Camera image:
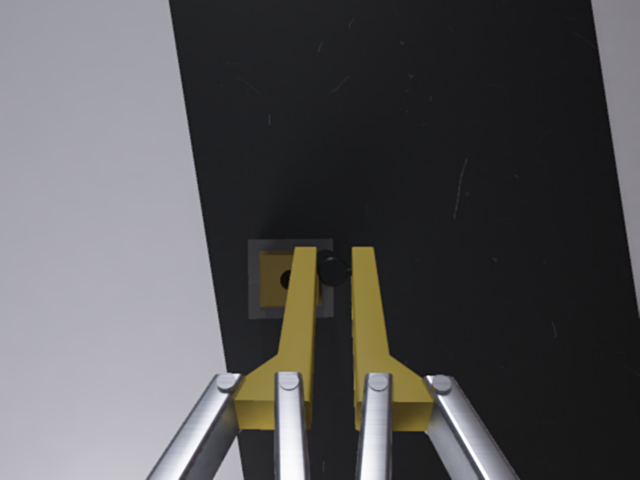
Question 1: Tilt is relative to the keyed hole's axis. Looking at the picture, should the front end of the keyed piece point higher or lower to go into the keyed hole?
lower
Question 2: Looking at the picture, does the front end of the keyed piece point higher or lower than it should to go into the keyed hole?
higher
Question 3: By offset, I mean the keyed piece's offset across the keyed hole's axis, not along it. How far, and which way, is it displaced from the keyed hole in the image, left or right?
12.0 mm right
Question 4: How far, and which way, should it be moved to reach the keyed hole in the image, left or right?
12.0 mm left
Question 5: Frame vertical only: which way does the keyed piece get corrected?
Toward the bottom
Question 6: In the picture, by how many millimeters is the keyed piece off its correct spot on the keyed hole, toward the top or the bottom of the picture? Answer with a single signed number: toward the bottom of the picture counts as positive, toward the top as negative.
-10.9 mm
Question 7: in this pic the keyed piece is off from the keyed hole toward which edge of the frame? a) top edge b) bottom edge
a
